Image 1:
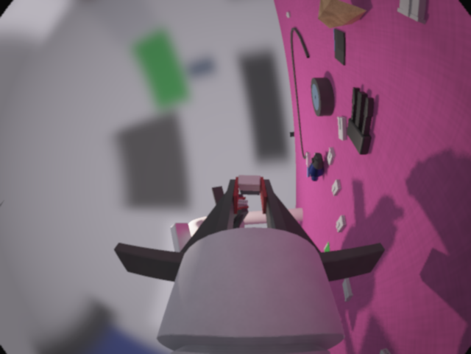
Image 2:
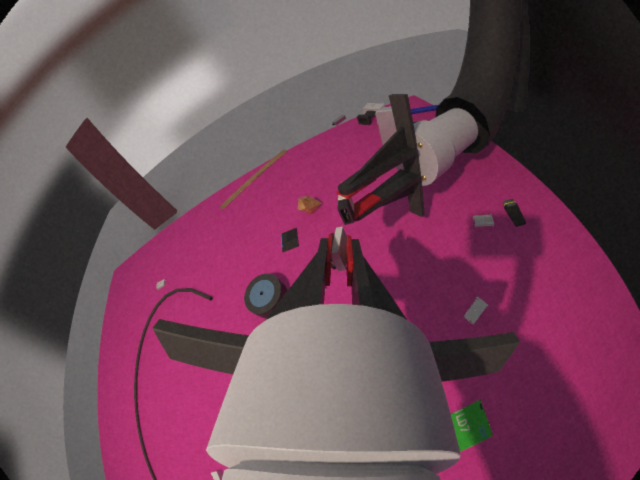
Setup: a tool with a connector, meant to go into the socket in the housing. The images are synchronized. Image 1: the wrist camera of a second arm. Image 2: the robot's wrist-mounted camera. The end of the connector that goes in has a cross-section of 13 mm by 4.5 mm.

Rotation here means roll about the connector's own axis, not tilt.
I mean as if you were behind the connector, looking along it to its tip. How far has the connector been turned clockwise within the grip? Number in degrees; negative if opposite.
-21
